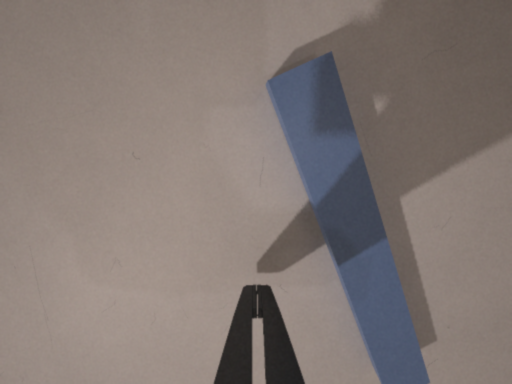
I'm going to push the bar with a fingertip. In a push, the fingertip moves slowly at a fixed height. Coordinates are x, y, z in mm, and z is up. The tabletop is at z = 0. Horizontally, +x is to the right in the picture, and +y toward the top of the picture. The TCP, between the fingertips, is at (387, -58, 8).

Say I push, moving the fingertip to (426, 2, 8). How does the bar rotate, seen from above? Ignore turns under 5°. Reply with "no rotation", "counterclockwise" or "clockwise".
clockwise

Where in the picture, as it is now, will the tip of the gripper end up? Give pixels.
(351, 165)

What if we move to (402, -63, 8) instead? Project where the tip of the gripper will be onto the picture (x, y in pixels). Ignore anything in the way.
(288, 297)

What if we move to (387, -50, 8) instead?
(256, 275)

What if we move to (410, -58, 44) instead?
(325, 357)

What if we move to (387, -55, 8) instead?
(256, 284)

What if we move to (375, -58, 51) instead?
(221, 379)
